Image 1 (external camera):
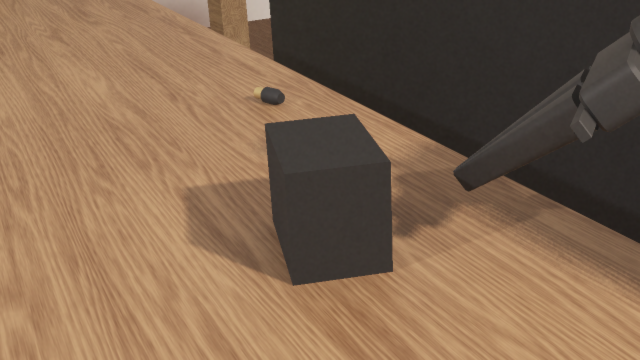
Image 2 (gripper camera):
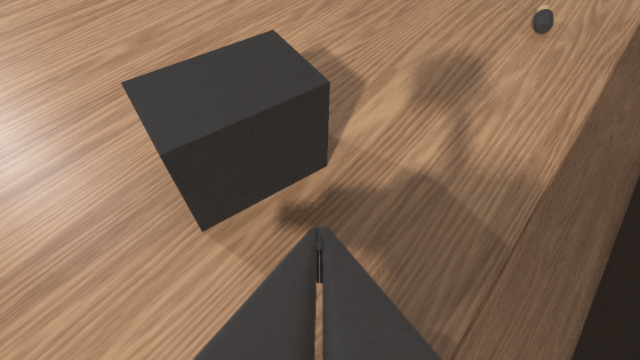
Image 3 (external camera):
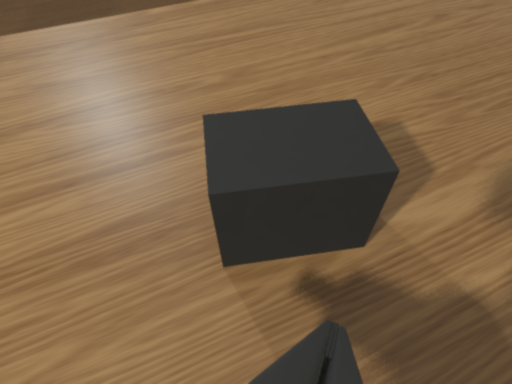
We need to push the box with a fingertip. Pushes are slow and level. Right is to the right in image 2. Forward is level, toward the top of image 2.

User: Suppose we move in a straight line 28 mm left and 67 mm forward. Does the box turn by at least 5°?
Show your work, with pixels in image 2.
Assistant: The push goes from [319, 242] to [270, 135].
In image 2, it goes mostly up.
The center of mass is at [238, 129].
The push's line passes right of the center of mass.
Pushing up, right of the center of mass, turns it counterclockwise.
Answer: Yes.

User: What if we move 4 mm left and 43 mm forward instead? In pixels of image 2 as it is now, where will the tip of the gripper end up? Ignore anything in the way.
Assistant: [313, 168]

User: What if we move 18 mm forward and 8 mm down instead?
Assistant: [319, 216]

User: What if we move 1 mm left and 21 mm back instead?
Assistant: [317, 287]

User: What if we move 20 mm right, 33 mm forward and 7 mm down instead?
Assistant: [358, 190]

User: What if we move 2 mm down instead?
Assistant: [319, 243]

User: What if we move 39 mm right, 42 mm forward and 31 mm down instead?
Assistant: [384, 202]
